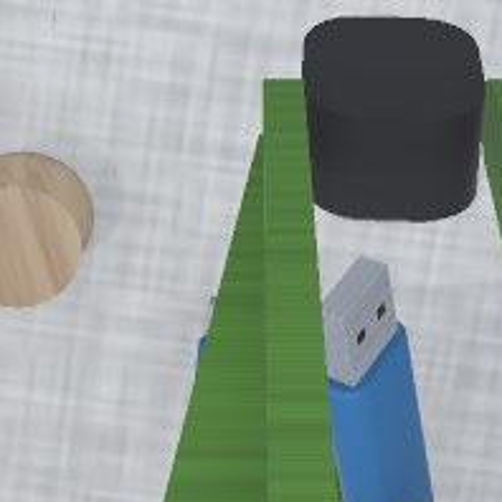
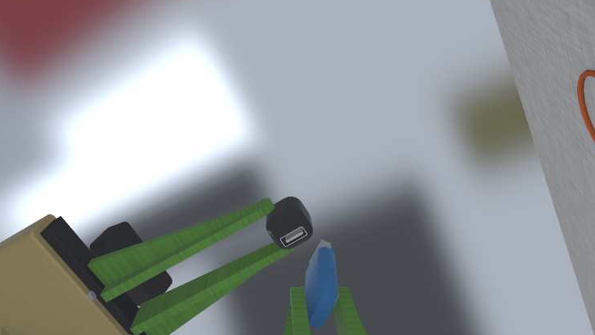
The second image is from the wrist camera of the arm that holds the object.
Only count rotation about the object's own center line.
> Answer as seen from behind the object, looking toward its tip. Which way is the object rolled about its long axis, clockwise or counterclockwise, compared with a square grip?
Clockwise
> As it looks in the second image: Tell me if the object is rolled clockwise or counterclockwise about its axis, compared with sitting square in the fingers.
Clockwise
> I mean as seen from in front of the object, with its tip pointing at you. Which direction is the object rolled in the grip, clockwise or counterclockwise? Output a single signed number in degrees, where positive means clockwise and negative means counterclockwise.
-25
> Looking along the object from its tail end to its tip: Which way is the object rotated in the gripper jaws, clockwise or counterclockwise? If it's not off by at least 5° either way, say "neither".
Clockwise
